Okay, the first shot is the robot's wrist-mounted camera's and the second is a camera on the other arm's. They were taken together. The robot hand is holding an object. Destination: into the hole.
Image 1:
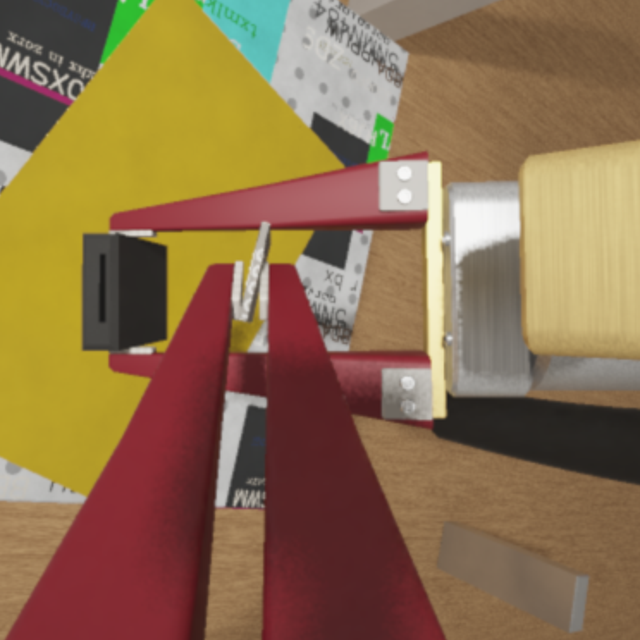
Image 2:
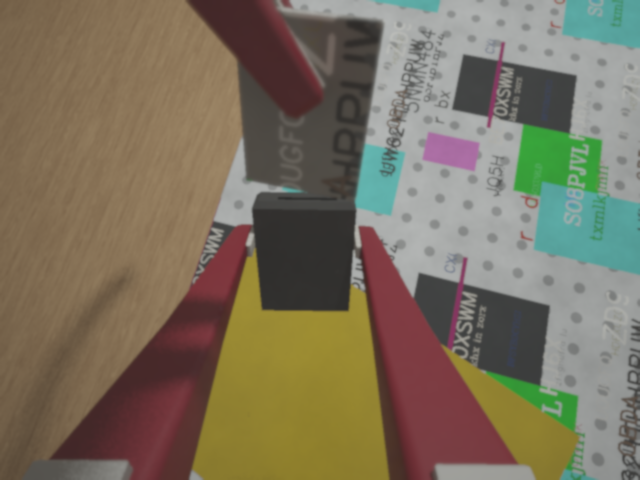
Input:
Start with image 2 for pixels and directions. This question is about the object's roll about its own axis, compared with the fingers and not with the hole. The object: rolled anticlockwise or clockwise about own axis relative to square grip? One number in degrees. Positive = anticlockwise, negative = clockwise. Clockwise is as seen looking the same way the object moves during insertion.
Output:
-13

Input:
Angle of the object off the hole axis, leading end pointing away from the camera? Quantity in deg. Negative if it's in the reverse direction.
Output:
8

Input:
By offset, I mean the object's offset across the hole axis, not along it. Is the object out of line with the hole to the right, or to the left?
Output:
left

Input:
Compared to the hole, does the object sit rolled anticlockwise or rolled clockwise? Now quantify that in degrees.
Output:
clockwise, 13°

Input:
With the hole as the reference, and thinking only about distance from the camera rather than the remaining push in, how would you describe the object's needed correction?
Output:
Further from the camera

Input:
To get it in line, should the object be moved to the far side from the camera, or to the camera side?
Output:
To the far side from the camera, 61.2 mm.

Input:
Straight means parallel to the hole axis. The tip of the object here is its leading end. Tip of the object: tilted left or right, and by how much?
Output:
Left by 3°

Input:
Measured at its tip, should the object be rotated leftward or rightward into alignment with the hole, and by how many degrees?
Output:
Rightward, 3°
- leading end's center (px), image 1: (258, 282)
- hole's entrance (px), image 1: (102, 288)
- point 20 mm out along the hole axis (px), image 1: (76, 287)
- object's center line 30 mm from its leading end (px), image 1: (254, 271)
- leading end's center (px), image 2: (300, 188)
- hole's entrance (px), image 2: (307, 198)
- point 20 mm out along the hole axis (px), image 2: (307, 150)
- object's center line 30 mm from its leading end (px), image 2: (307, 26)
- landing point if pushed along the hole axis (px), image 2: (302, 299)
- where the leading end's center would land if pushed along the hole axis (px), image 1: (273, 284)

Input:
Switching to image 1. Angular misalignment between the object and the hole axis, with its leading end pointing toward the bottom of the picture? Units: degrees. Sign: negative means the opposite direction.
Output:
4

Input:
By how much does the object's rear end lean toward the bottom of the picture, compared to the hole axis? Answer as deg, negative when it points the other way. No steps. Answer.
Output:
-4
